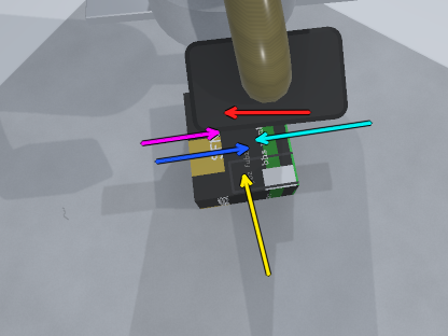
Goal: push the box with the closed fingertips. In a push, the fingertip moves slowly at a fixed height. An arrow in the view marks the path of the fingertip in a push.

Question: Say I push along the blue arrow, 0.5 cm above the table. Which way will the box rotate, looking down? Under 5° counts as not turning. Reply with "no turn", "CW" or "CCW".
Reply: no turn

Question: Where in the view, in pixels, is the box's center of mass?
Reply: (239, 144)

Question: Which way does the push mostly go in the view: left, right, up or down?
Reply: right

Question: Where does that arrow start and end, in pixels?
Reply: From (157, 161) to (246, 148)
